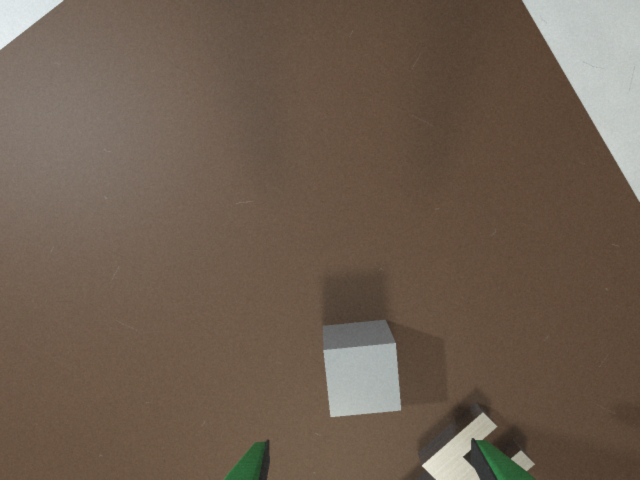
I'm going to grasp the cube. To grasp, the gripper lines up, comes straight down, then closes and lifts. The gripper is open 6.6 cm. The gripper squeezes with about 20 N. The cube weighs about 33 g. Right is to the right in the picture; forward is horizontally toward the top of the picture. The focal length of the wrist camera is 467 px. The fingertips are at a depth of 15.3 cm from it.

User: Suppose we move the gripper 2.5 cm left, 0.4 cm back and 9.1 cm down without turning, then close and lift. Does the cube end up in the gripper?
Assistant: No.

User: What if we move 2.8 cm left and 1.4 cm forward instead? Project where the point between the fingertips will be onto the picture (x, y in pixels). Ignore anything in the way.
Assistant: (285, 409)
